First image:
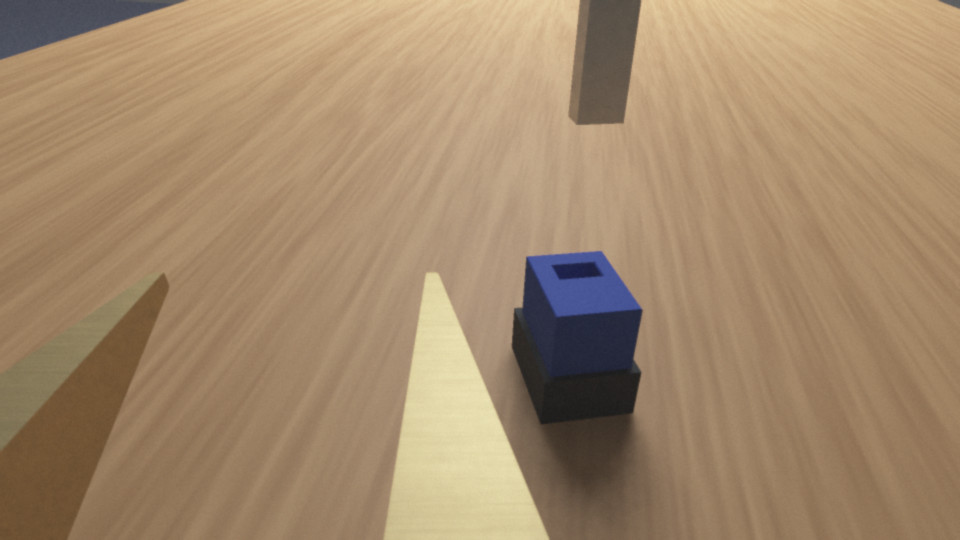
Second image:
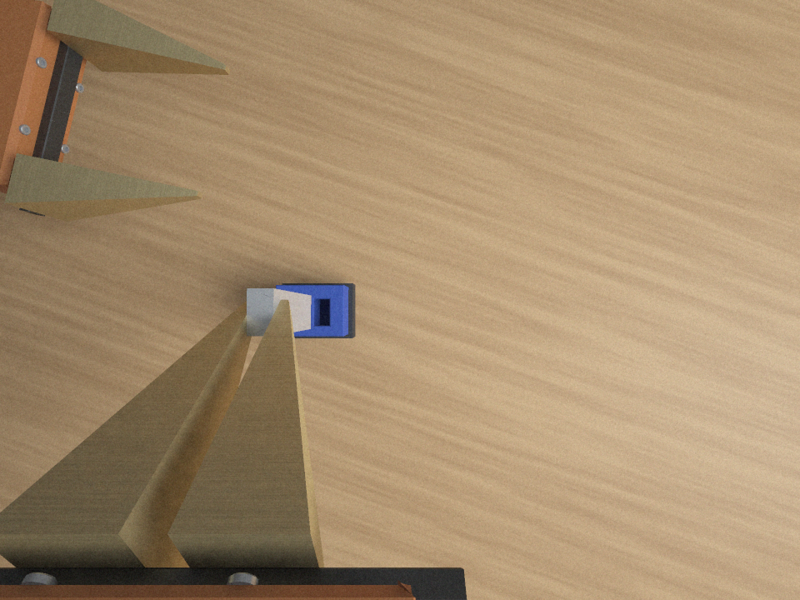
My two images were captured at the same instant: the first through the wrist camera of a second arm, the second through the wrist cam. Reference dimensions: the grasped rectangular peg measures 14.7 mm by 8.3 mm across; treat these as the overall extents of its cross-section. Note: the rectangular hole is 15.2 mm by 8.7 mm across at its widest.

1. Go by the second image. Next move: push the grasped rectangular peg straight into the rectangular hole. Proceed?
Yes. It's lined up and straight, so push it straight in.
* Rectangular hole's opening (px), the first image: (577, 270)
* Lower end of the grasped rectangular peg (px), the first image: (595, 119)
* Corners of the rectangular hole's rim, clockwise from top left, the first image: (552, 265), (594, 262), (602, 275), (559, 278)
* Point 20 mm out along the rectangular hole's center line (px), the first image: (583, 218)
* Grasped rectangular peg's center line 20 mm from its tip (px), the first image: (603, 51)
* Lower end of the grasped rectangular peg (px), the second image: (301, 312)
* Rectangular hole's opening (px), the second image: (321, 312)
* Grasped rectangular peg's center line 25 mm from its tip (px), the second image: (287, 312)
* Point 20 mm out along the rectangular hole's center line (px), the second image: (314, 312)
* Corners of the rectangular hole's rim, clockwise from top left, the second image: (313, 298), (329, 298), (329, 325), (313, 325)
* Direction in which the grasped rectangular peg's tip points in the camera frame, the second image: [0.00, 0.03, 1.00]
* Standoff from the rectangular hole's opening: 0.053 m
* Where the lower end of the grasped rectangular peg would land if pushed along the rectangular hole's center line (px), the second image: (321, 312)
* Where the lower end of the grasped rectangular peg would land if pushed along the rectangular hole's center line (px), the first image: (577, 270)

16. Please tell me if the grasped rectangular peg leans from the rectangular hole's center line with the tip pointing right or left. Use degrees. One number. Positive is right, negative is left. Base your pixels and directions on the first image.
0
